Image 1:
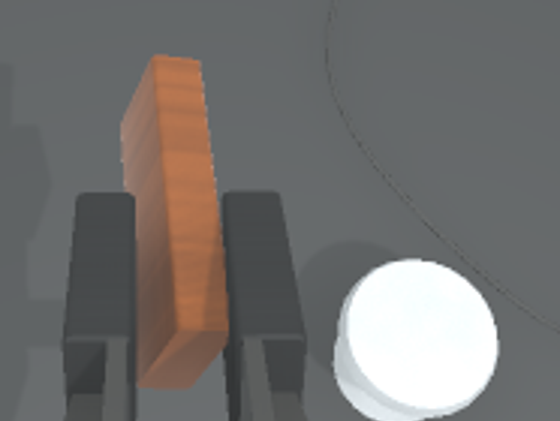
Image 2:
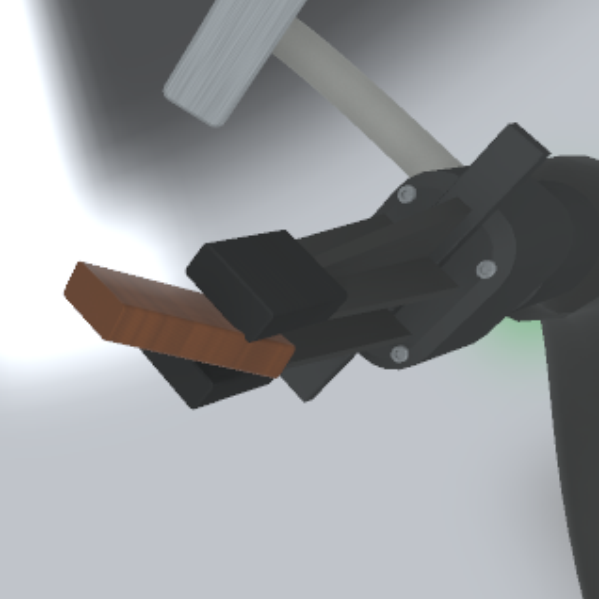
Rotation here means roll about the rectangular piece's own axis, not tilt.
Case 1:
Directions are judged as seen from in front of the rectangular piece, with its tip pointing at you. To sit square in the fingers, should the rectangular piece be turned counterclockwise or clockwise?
clockwise
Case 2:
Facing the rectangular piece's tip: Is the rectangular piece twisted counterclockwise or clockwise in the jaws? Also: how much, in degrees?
17° counterclockwise
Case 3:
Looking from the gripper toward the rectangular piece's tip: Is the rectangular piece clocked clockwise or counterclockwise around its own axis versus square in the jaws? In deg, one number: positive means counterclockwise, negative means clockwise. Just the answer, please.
-17
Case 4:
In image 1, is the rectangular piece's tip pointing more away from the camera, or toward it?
away
